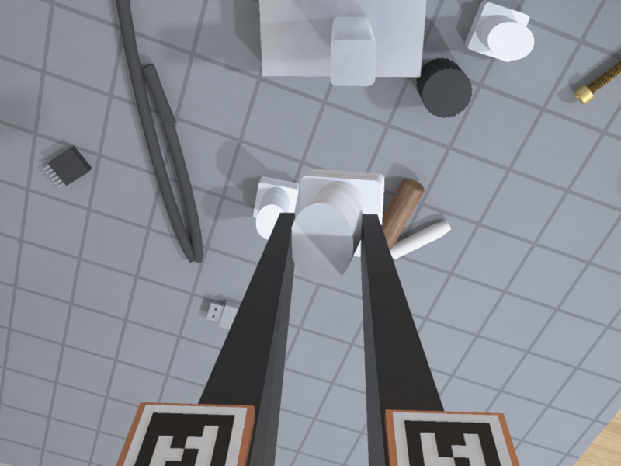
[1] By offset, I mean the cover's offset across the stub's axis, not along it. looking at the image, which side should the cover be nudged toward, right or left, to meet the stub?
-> right

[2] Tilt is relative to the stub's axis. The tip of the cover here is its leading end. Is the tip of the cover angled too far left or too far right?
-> Too far right

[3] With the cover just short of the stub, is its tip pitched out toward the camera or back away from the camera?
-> Back away from the camera

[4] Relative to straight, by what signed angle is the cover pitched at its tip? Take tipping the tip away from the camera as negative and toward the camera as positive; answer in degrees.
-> -10°

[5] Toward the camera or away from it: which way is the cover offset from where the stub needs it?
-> Away

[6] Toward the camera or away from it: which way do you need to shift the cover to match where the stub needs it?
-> Toward
